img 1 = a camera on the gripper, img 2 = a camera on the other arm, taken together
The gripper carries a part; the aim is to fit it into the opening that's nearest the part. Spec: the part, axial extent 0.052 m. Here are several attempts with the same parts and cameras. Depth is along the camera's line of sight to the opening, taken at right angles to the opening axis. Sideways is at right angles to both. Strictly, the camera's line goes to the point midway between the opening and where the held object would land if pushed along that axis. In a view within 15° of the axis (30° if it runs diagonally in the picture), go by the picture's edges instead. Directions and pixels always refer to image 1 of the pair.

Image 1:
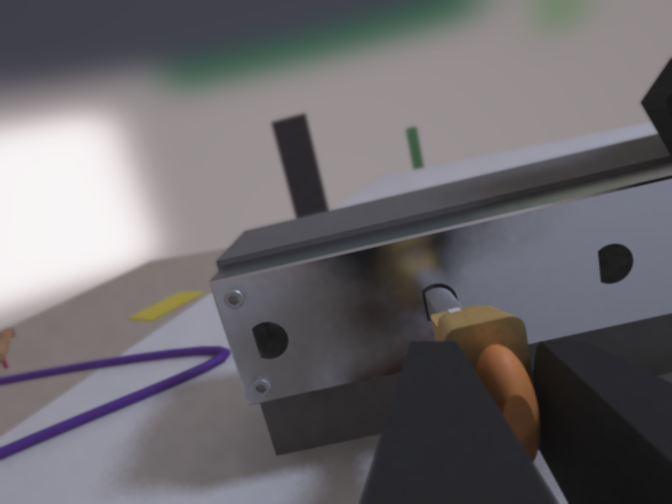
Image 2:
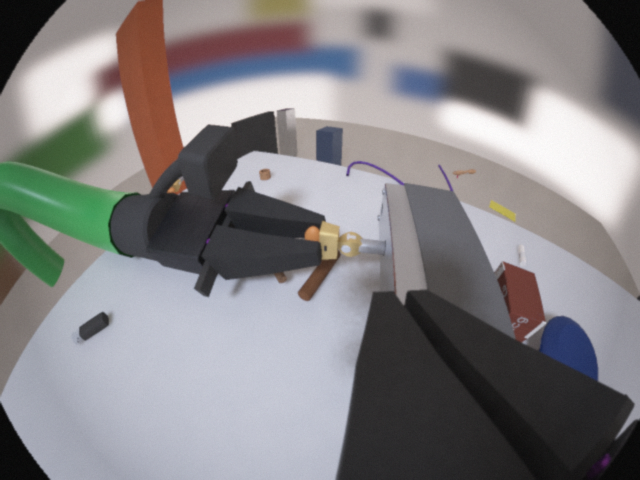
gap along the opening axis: 0.2 mm

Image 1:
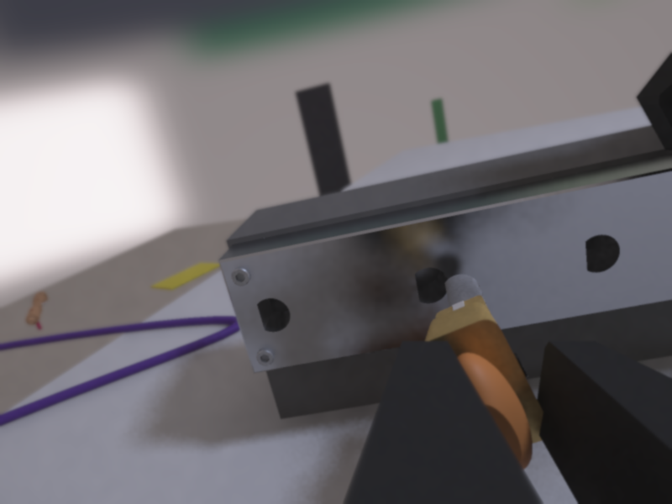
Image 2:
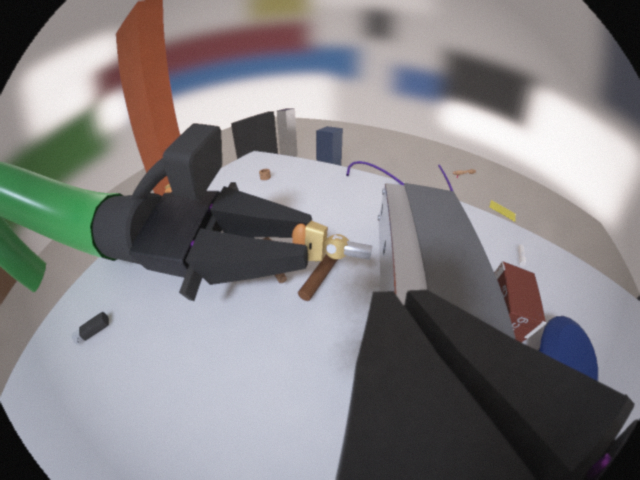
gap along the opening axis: 8.9 mm

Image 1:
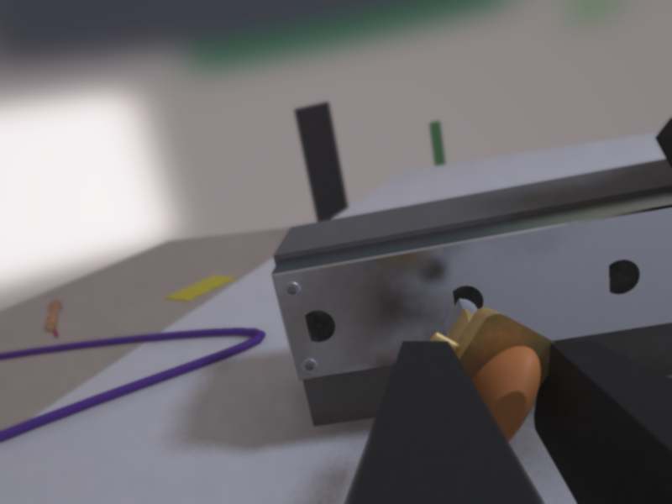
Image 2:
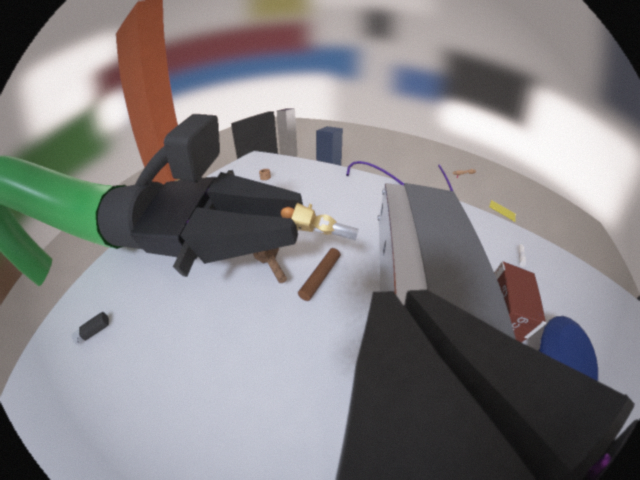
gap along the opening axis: 18.7 mm

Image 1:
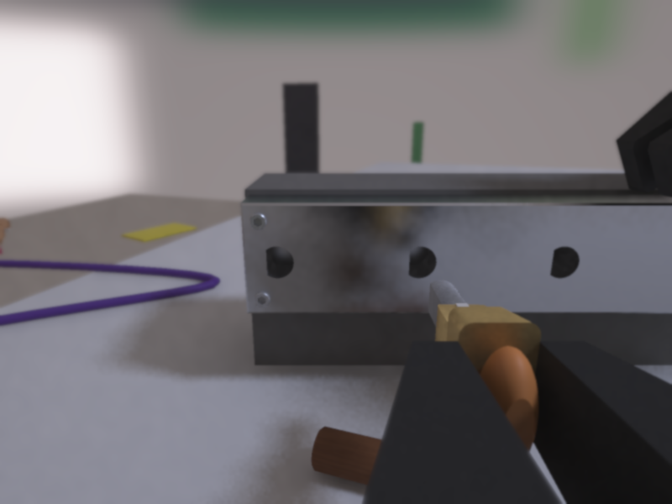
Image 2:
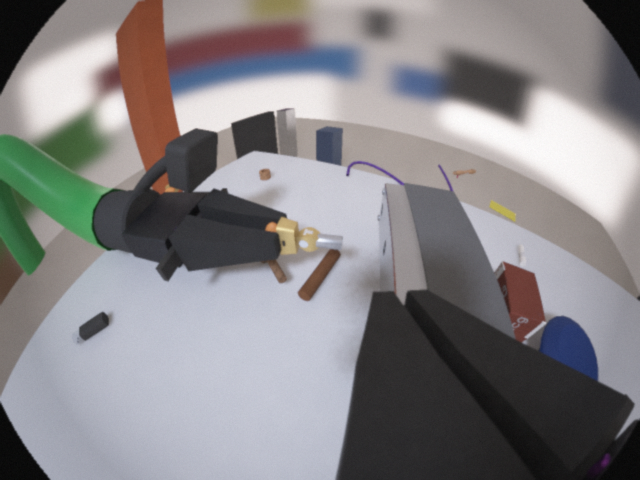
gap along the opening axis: 28.0 mm

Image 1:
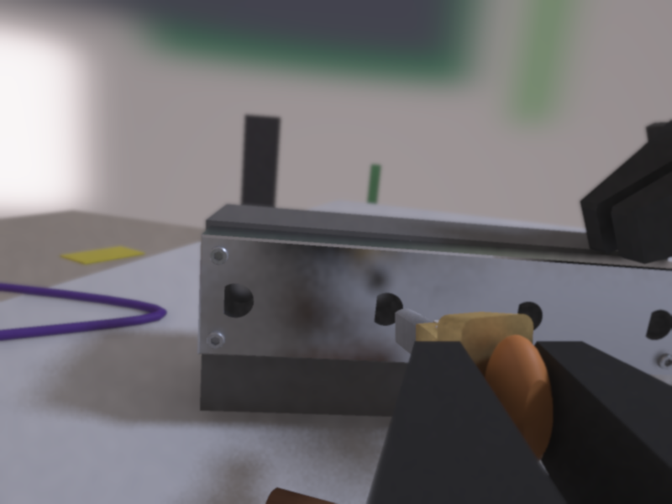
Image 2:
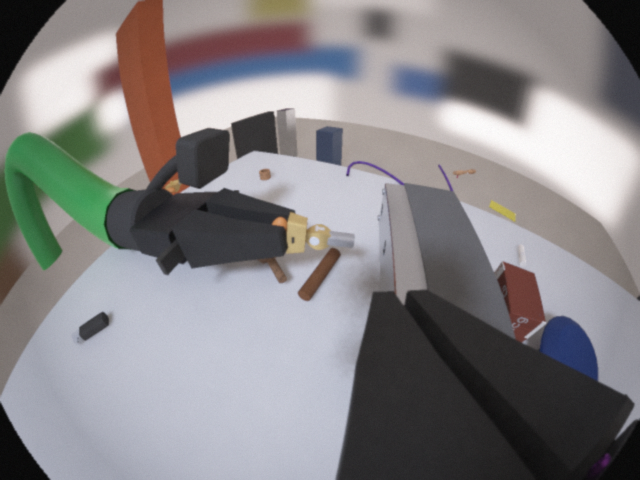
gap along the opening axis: 21.0 mm

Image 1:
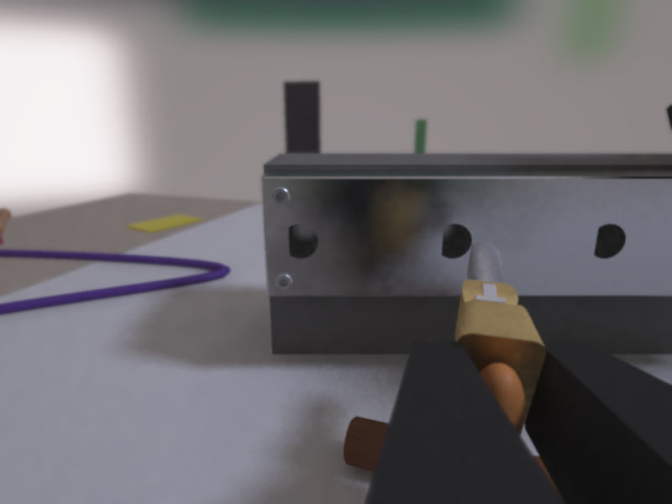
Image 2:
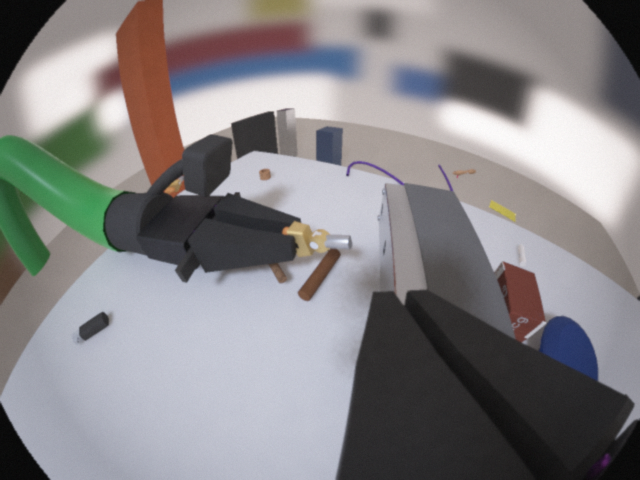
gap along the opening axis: 22.7 mm
